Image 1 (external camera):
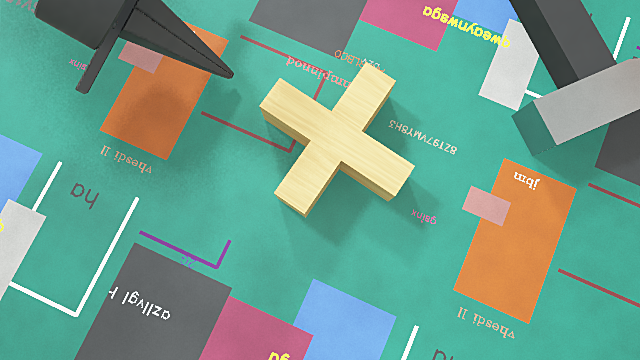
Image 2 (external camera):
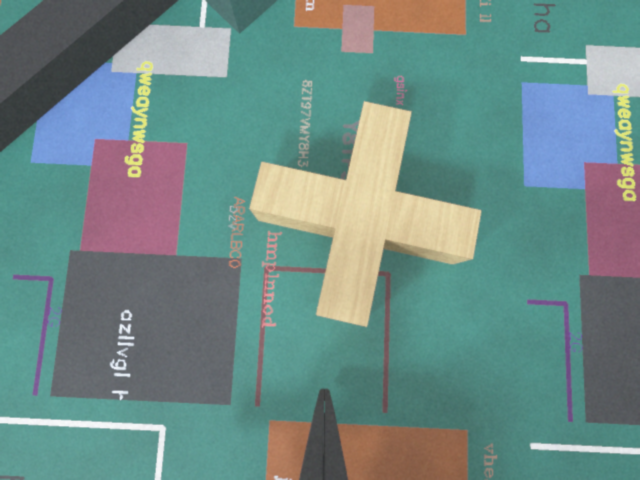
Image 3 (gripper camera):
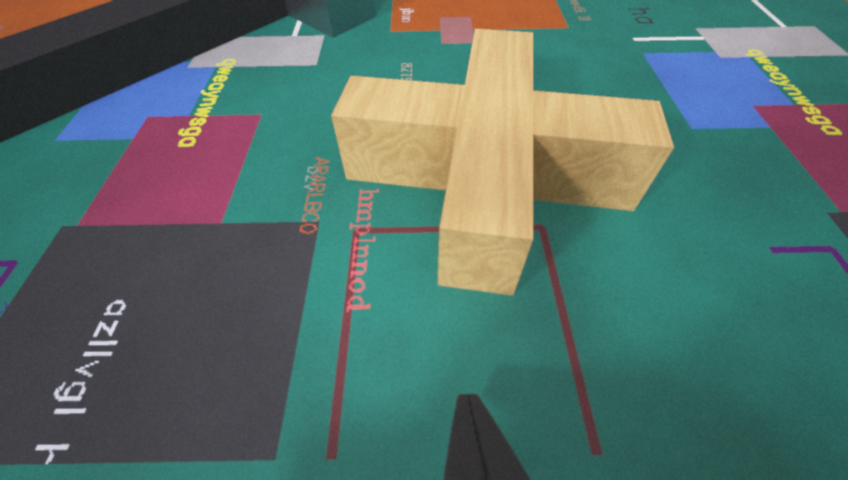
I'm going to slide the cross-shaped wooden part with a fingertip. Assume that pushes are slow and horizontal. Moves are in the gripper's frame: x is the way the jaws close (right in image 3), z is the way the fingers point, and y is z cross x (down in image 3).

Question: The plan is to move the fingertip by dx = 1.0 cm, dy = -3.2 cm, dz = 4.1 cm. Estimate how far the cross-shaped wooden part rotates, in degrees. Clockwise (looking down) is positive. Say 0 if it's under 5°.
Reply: 0

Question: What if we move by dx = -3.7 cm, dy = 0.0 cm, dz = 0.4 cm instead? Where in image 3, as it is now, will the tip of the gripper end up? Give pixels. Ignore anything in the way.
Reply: (315, 396)
